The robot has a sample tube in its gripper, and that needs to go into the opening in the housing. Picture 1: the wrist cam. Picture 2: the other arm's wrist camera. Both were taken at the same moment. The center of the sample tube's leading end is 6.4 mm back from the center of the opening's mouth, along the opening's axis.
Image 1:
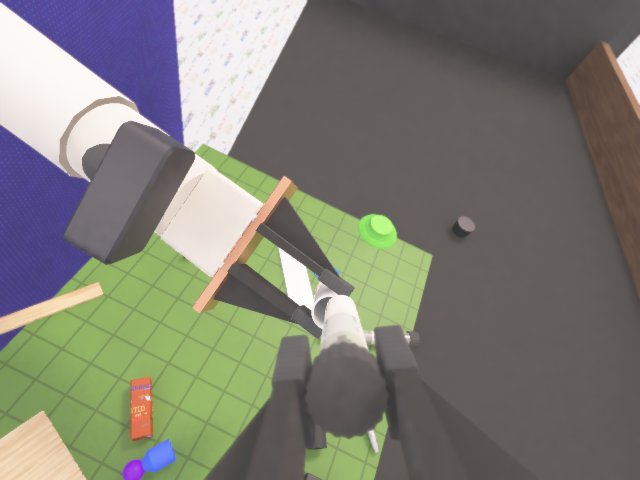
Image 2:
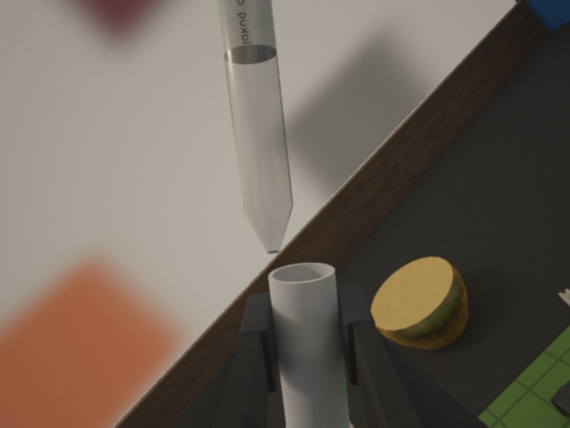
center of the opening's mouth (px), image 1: x=329, y=312
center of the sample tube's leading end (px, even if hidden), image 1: x=340, y=305
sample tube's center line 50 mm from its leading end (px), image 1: x=342, y=328
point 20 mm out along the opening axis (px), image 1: x=328, y=320
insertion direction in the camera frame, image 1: [0.04, 0.00, 1.00]
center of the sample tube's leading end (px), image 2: x=273, y=252
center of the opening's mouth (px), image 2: x=301, y=272
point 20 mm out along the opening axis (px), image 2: x=293, y=204
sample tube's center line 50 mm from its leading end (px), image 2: x=253, y=78
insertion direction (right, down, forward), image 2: [0.11, 0.99, 0.11]
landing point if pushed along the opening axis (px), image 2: x=275, y=272
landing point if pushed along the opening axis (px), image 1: x=340, y=303
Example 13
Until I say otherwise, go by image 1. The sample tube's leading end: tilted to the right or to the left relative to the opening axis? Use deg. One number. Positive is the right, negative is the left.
0
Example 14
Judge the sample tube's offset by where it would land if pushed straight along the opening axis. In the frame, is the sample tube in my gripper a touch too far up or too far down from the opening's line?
up
